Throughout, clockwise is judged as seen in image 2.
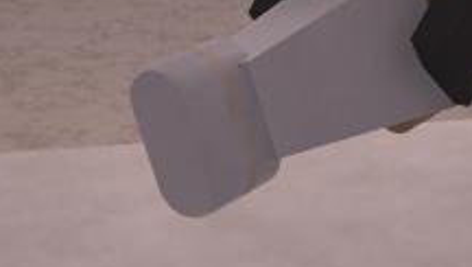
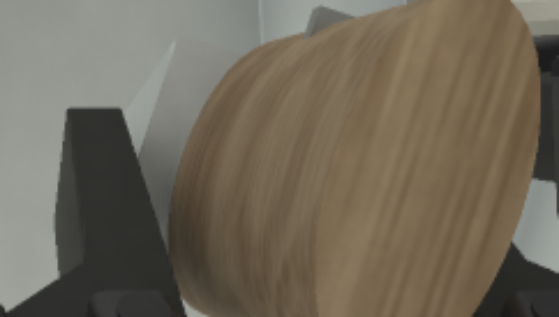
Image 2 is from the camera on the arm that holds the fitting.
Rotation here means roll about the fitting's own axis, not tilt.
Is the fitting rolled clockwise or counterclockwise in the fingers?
clockwise
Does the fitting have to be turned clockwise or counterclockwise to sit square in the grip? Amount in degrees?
counterclockwise, 19°
